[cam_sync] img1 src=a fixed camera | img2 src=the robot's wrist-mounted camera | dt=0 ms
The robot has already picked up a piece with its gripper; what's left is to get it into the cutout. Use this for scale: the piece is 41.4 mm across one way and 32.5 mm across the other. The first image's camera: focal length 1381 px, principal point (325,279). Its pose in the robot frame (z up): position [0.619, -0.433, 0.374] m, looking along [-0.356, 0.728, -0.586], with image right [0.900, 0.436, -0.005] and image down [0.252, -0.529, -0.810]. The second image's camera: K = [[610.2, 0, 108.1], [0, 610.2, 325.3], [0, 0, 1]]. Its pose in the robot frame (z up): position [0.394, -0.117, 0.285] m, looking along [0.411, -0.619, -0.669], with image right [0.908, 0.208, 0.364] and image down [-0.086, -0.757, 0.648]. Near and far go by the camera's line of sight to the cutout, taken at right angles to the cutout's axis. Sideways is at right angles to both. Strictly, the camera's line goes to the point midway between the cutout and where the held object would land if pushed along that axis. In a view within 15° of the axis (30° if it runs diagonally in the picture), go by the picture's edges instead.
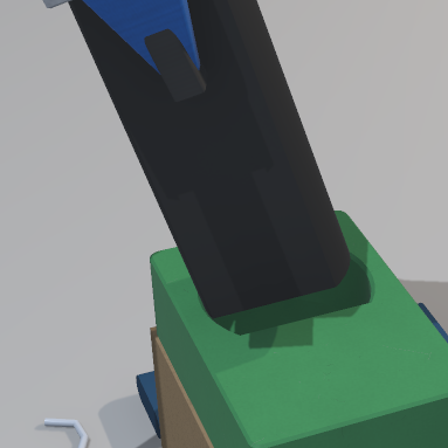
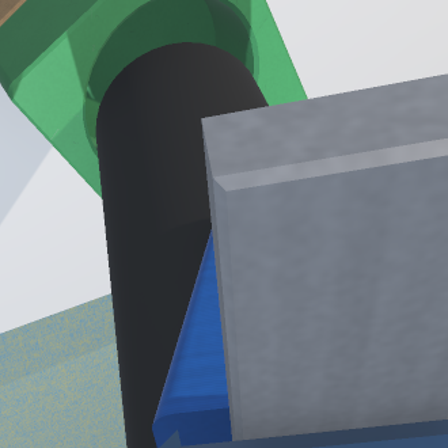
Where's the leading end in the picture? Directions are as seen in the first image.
(276,278)

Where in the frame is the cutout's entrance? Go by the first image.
(286,287)

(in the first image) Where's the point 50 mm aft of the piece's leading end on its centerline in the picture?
(210,117)

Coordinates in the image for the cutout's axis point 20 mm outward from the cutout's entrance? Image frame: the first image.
(284,225)

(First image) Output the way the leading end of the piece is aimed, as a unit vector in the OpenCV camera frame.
[0.31, 0.80, 0.52]

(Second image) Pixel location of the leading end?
(179,128)

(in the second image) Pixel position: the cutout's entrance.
(173,96)

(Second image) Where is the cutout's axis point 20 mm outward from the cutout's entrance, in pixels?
(212,131)

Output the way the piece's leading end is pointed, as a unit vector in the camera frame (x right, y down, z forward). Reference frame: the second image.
[-0.06, -0.71, 0.70]

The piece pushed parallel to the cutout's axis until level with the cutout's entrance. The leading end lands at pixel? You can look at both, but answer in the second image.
(167,117)

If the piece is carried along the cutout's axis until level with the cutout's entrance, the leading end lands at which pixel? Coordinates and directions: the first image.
(276,297)

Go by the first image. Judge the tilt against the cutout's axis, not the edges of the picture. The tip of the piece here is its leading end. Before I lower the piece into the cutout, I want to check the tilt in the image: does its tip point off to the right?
Yes

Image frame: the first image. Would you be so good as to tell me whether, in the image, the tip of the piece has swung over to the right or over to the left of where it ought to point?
It has swung 17° over to the right.

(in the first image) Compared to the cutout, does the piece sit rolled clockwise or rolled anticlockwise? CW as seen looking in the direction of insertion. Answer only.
Clockwise

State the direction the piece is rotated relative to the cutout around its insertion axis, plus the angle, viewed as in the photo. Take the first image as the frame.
clockwise, 23°

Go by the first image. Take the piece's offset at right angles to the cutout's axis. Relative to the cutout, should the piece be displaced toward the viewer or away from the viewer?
Away from the viewer

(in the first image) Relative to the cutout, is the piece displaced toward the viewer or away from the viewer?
Toward the viewer

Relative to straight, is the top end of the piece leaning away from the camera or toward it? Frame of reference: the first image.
It leans 4 degrees away from the camera.

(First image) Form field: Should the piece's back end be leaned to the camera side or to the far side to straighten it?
The back end should be leaned 4° to the camera side.
